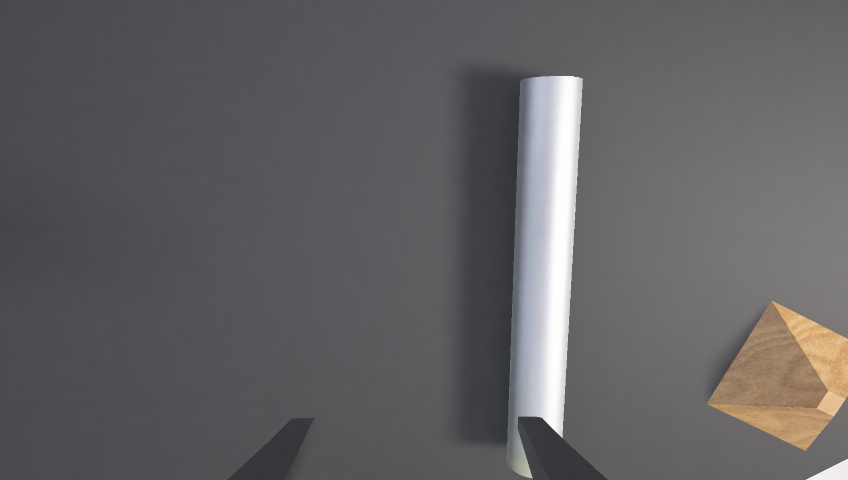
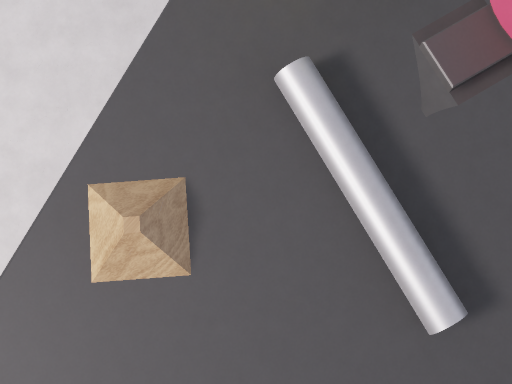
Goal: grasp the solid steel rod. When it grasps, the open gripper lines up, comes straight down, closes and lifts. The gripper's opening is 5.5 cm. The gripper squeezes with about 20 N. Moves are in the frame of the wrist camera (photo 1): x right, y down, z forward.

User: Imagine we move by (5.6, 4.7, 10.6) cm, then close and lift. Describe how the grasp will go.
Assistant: It swings in the fingers, since they grip too far from its center of mass.

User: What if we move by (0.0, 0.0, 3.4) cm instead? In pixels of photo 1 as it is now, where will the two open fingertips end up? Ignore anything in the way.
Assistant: (336, 387) and (499, 386)
